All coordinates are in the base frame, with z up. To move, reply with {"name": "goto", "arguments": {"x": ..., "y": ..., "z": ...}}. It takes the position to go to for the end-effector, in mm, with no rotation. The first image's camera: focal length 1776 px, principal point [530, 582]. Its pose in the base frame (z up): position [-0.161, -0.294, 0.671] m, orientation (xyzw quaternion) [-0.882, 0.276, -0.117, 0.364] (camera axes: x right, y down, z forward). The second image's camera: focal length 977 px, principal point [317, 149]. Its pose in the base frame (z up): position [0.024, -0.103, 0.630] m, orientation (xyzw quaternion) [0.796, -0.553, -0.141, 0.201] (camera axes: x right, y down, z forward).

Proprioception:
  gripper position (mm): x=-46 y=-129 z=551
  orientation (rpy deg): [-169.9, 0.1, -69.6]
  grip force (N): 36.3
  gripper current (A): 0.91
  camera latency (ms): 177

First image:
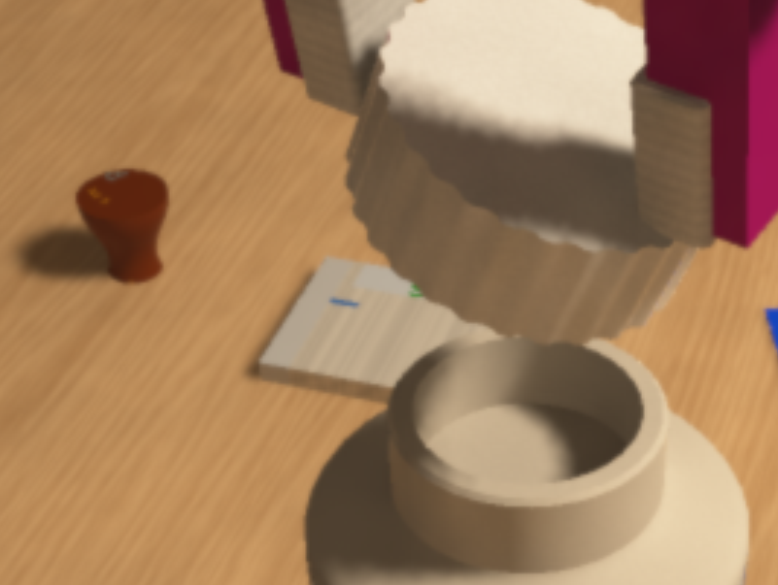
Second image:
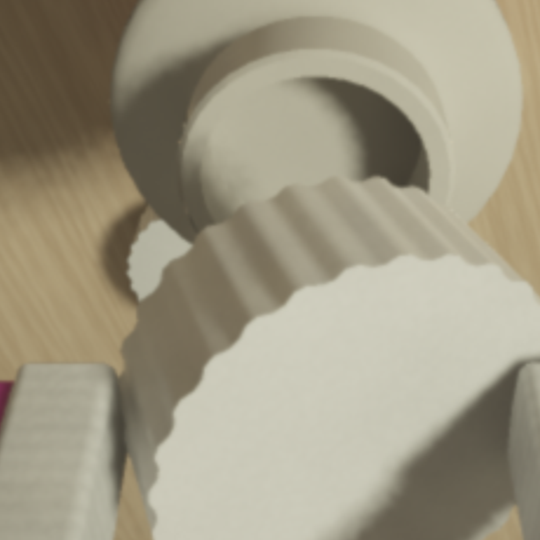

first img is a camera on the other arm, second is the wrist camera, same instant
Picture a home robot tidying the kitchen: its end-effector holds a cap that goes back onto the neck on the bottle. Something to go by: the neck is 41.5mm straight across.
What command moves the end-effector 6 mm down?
{"name": "goto", "arguments": {"x": -46, "y": -129, "z": 545}}

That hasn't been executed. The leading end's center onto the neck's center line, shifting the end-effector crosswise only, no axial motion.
{"name": "goto", "arguments": {"x": -43, "y": -128, "z": 551}}
